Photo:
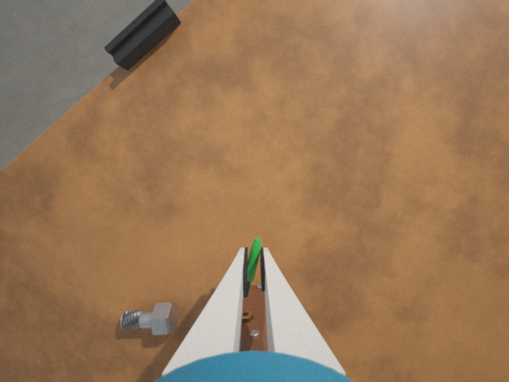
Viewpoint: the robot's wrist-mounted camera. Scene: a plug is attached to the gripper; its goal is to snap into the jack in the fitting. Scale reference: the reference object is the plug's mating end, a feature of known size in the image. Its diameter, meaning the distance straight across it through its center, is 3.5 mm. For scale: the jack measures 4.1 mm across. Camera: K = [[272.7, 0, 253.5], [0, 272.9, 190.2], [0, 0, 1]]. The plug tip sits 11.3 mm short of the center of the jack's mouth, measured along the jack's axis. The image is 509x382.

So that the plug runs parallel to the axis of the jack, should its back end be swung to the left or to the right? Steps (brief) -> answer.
Leading end at (245, 296)
30 mm back along its center line: (253, 257)
If it were straight, that would be at (238, 255)
The difference has a component of 14.6 px to the right
At about 1.46 px/mm, that's 14.6 / 1.46 = 10.0 mm
Its back end leans asin(10.0 / 30) = 19° that way, so its leading end points to the left
=> left
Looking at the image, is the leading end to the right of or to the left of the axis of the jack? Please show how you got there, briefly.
Leading end at (245, 296), jack at (245, 314)
Gap along the axis ≈ 11.3 mm
Pushed straight in, it lands at (247, 311)
Its miss has a component of 2.0 px to the right
Scale that way ≈ 1.43 px/mm
Offset = 2.0 / 1.43 = 1.4 mm
=> right
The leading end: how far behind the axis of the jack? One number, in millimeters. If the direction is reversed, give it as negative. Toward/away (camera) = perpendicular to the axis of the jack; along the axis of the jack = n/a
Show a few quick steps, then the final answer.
Leading end at (245, 296), jack at (245, 314)
Gap along the axis ≈ 11.3 mm
Pushed straight in, it lands at (247, 311)
Its miss has a component of 1.9 px away from the viewer
Scale that way ≈ 0.76 px/mm
Offset = 1.9 / 0.76 = 2.5 mm
=> 2.5
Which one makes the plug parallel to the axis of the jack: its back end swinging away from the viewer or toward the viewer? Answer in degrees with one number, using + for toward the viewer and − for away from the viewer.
-9
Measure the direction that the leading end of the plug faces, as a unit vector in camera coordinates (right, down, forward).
[-0.20, 0.96, 0.20]
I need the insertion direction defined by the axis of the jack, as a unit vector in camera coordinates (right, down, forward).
[0.15, 0.98, 0.10]
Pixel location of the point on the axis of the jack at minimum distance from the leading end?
(243, 298)
